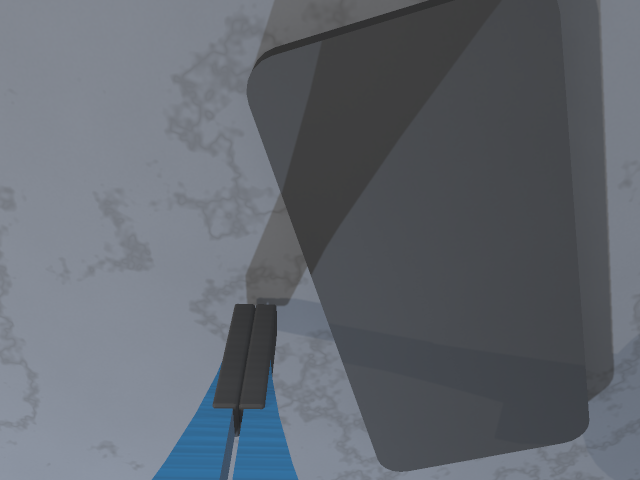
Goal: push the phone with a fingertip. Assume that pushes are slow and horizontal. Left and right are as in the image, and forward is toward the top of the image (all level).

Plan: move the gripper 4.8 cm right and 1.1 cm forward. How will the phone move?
It slides along with almost no turn.
